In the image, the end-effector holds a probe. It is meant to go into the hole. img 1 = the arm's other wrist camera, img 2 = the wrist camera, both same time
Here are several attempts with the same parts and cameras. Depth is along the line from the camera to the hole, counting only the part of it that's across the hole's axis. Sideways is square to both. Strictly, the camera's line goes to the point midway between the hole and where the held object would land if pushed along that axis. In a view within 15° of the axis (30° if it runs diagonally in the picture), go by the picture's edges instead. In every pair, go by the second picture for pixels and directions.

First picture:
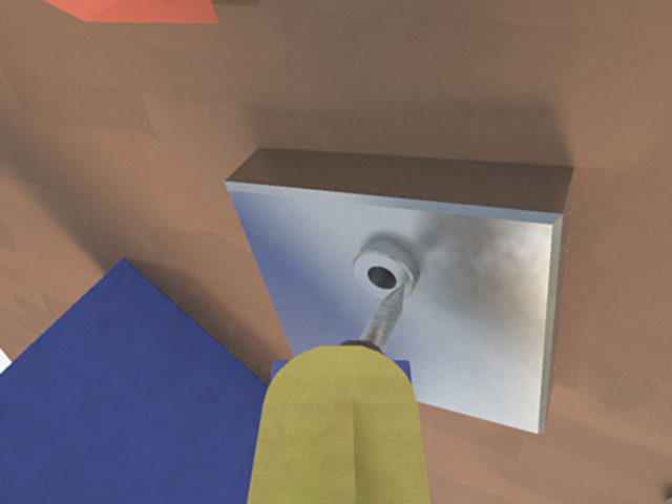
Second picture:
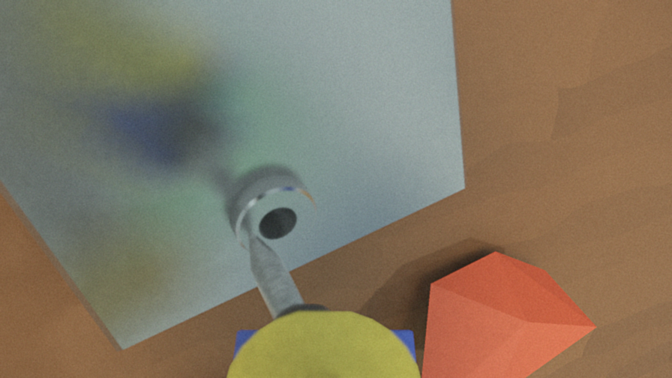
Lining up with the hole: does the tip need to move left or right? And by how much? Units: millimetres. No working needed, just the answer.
3.9 mm right

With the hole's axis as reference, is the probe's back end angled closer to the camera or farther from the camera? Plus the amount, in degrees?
2 degrees farther

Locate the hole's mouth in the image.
[277, 223]

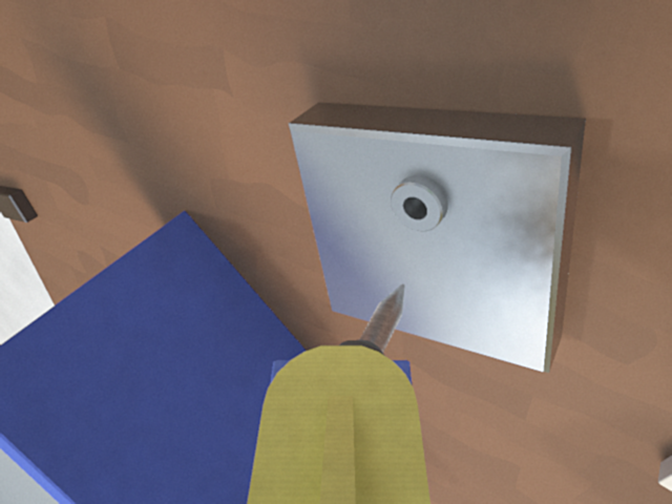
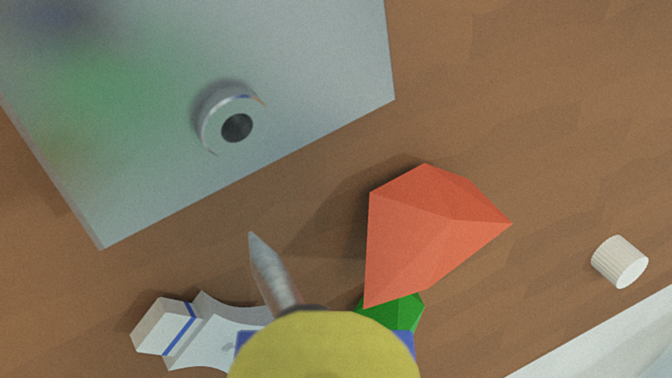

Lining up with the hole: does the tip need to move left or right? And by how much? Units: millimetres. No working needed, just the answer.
7.4 mm right

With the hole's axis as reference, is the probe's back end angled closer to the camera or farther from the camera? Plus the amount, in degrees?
3 degrees closer

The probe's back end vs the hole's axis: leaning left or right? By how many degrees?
5 degrees left

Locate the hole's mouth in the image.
[237, 128]

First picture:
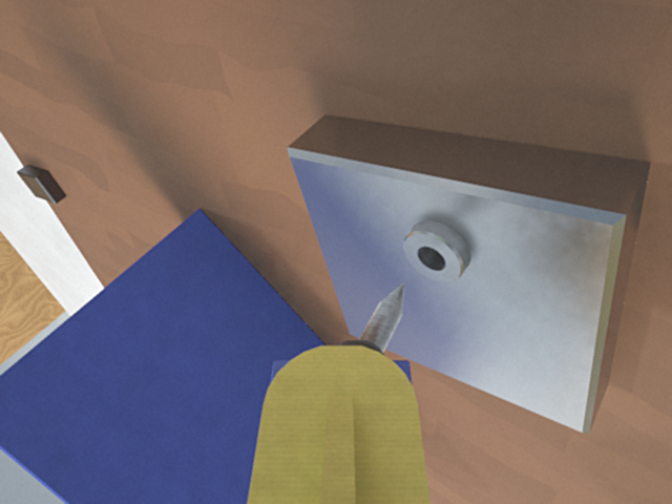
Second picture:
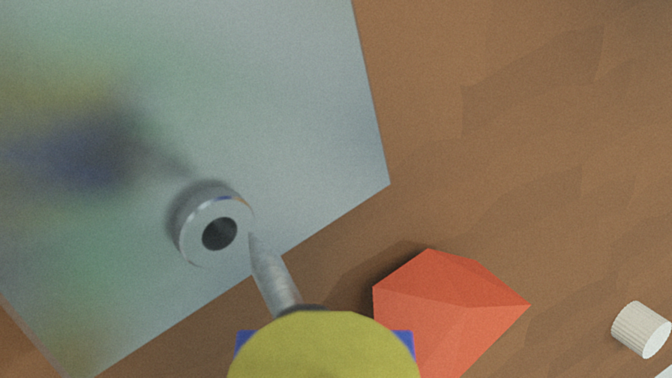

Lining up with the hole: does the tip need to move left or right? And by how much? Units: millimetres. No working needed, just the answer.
3.2 mm left

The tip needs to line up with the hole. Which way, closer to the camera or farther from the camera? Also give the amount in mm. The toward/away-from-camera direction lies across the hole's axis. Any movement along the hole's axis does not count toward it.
1.5 mm farther

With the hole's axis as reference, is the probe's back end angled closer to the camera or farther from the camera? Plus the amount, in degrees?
3 degrees farther

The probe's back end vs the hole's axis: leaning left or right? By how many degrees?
12 degrees left

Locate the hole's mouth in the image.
[219, 234]

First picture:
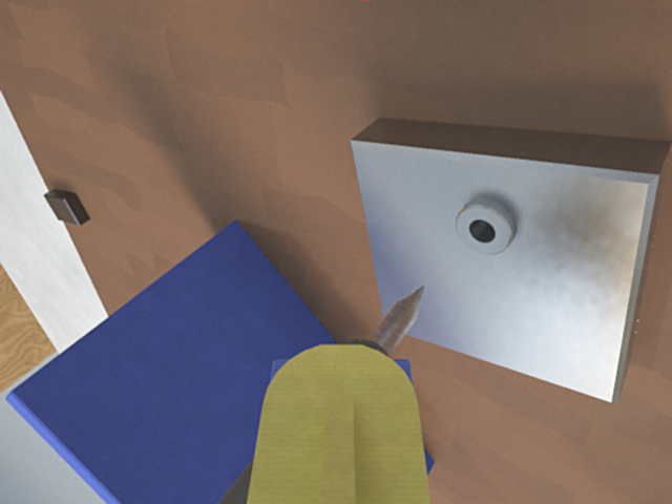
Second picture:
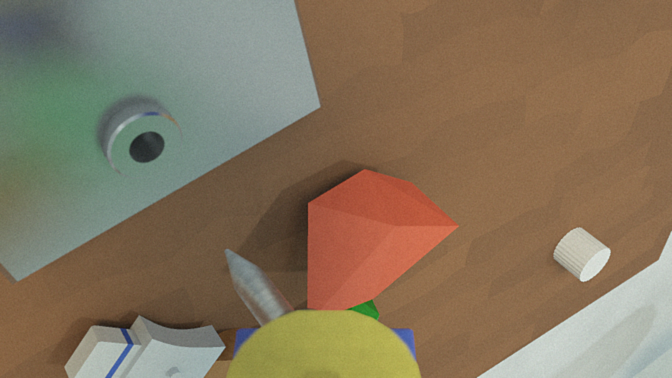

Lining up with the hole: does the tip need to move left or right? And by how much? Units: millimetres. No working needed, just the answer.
0.5 mm left

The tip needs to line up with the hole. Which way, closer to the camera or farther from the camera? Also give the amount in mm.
3.5 mm closer

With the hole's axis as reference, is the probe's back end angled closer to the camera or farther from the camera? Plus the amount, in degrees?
2 degrees closer

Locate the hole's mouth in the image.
[147, 147]
